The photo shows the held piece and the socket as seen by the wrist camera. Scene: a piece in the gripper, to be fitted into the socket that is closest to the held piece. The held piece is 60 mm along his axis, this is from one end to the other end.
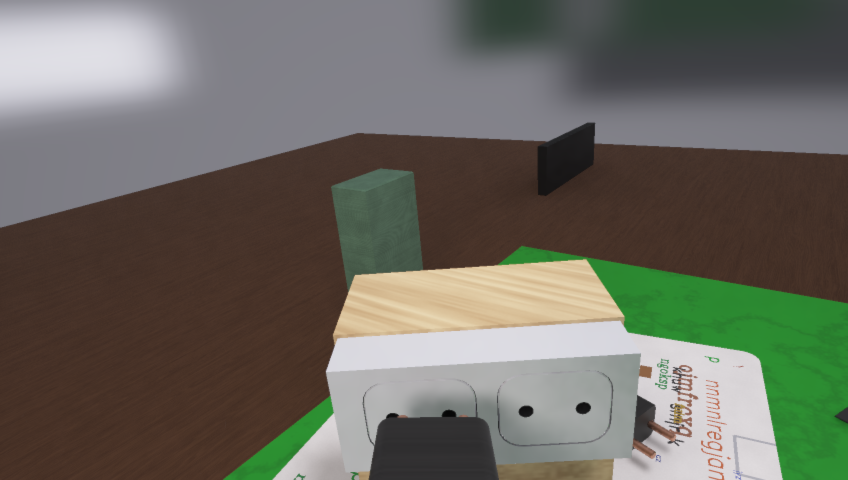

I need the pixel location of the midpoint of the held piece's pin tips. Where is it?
(433, 420)
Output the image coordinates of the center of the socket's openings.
(421, 417)
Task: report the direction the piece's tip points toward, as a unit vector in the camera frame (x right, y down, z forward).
[-0.01, -0.25, 0.97]
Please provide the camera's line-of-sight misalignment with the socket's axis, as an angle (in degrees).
41 degrees
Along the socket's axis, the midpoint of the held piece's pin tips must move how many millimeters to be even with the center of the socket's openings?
9.4 mm
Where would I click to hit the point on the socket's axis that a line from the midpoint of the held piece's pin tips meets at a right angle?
(420, 437)
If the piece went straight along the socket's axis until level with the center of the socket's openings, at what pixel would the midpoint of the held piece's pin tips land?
(433, 400)
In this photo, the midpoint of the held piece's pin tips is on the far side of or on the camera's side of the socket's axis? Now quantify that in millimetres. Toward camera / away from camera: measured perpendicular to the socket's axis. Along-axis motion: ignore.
camera's side, 7.3 mm
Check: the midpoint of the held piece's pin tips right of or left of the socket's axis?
right
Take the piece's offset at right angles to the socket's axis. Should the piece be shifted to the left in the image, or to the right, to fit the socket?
It should be shifted to the left.
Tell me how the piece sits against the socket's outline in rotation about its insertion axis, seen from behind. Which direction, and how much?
Clockwise, 5 degrees
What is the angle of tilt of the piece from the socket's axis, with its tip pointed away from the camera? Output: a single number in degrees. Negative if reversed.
8
